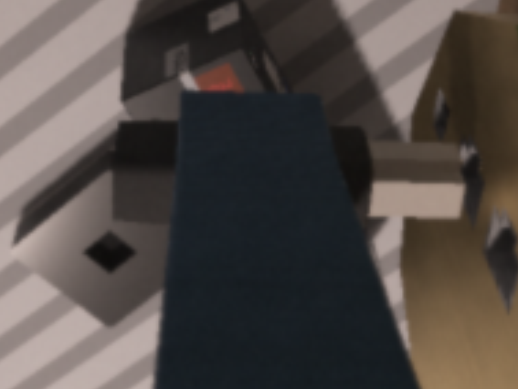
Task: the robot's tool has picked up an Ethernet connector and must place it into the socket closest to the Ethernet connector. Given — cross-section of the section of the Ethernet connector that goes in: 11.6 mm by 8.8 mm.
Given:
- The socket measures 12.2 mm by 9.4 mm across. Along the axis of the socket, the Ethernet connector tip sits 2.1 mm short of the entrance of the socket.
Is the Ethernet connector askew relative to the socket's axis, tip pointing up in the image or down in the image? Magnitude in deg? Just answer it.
up, 1°

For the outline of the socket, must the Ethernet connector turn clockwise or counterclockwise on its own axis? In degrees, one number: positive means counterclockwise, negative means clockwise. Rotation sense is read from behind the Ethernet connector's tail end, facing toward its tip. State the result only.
0

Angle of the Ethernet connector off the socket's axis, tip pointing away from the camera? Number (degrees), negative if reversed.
-3

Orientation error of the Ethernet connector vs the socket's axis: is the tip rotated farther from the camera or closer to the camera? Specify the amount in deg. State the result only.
closer, 3°

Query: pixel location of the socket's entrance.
(468, 180)

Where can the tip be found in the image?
(455, 180)

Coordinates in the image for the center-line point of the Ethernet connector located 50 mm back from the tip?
(150, 170)

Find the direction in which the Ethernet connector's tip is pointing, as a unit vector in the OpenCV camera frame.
[1.00, 0.04, 0.04]

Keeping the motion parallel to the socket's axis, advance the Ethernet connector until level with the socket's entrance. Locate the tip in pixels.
(467, 180)

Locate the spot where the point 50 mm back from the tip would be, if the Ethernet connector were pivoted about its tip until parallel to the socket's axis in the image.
(151, 164)

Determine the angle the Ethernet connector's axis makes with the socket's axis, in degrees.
3°
